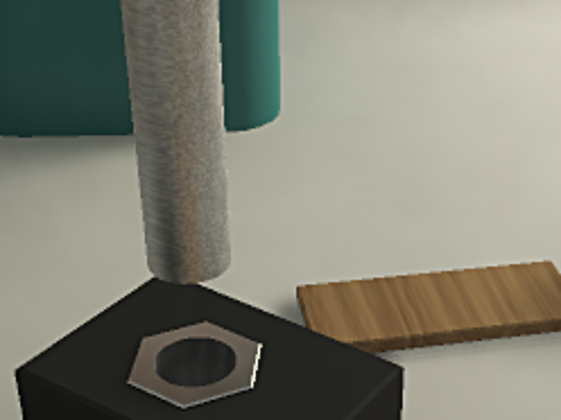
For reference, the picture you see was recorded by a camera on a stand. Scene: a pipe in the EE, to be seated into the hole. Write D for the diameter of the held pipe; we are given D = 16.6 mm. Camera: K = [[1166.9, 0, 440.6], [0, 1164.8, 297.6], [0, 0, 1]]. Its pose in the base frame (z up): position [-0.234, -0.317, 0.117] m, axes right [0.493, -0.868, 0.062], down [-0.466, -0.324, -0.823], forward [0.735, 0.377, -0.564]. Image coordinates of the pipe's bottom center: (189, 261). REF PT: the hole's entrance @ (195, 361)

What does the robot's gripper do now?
It's lined up and straight, so guide it straight in.
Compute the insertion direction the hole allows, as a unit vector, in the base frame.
[0.00, 0.00, -1.00]
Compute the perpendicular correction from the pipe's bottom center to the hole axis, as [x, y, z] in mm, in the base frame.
[-0.1, 0.2, 0.0]
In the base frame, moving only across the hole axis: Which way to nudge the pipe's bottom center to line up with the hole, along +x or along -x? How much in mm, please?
0 mm
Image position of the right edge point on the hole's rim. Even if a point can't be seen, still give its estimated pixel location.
(236, 358)
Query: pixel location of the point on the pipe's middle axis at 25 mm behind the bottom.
(181, 149)
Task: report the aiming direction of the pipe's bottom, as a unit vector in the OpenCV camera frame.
[-0.06, 0.82, 0.56]
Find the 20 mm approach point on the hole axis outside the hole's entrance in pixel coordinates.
(190, 283)
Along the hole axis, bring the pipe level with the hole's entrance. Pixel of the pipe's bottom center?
(196, 361)
